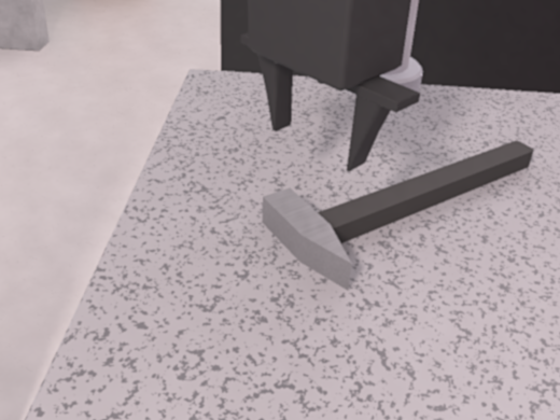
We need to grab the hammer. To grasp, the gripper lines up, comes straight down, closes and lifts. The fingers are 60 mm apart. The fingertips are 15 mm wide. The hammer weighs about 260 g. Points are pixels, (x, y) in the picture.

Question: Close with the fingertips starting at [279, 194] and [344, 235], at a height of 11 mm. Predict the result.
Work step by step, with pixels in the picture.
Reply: Way in: clear.
The fingers overlap it by 10 mm from their tips.
Width at the pads: 48 mm
Once gripped, the pads press on it about 10° from head-on.
Weight: about 260 g
Center of mass: [324, 224], 11 mm horizontally from the middle of where it's gripped
The pads can hold that.
Answer: It's held firmly, and lifts cleanly.
